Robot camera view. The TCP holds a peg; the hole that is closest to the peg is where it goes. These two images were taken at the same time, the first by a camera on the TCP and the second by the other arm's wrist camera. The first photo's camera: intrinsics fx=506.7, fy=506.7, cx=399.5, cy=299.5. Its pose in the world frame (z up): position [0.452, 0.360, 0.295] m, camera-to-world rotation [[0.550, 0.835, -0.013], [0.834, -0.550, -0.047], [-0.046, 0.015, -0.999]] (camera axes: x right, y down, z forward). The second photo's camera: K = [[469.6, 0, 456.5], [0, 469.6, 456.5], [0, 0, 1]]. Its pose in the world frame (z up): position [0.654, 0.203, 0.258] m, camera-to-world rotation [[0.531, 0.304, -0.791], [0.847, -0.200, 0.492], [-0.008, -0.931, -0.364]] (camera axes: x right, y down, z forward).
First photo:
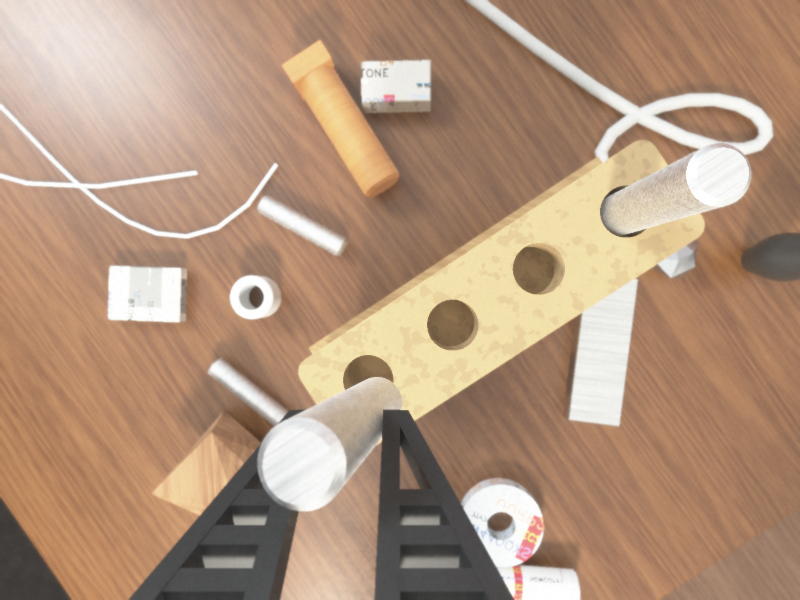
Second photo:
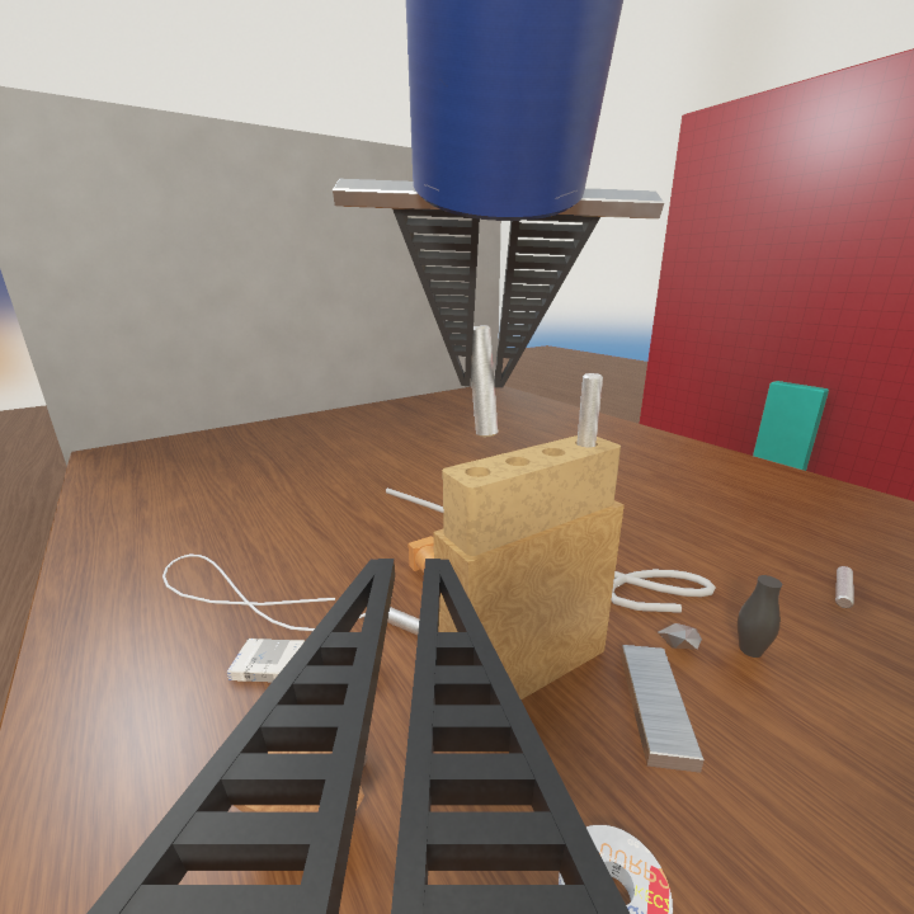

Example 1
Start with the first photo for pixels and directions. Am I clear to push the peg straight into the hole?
No. Tilt the peg's back end 5° to the right and 4° toward the bottom of the picture, pivoting on its tip. Move the peg 4.6 mm to the left and 1.1 mm toward the top of the picture. Then push it straight in.
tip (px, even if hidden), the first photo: (378,401)
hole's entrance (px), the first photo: (368,380)
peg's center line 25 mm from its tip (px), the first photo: (352,422)
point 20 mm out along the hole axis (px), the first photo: (358,395)
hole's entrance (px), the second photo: (477,471)
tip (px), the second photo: (487,434)
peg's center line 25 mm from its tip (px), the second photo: (483,386)
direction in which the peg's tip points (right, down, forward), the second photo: [0.10, 0.95, 0.30]
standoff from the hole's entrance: 21.3 mm
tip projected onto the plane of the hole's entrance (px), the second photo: (486,472)
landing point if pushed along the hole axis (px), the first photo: (385,384)
